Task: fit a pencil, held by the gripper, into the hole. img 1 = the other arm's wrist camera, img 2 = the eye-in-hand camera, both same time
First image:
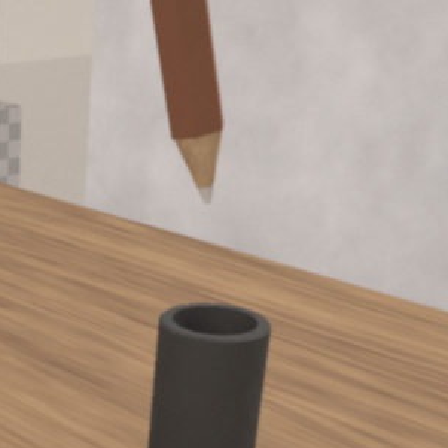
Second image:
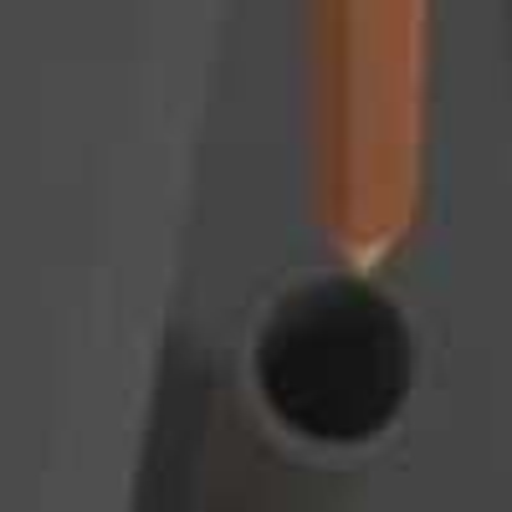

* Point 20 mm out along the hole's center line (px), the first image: (229, 185)
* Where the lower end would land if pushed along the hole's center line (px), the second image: (338, 320)
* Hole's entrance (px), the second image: (335, 359)
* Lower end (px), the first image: (207, 203)
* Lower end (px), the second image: (361, 266)
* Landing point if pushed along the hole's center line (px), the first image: (196, 316)
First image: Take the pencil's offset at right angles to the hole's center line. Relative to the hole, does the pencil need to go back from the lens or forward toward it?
Forward toward the lens, 1.1 mm.
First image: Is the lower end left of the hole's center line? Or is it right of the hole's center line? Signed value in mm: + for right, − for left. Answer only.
-2.7
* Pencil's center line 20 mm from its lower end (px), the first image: (187, 59)
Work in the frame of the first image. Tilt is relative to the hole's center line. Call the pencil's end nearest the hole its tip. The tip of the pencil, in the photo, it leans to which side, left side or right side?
right
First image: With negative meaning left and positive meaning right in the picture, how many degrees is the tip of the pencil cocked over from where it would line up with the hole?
13.3°
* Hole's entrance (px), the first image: (214, 320)
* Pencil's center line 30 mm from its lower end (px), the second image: (364, 54)
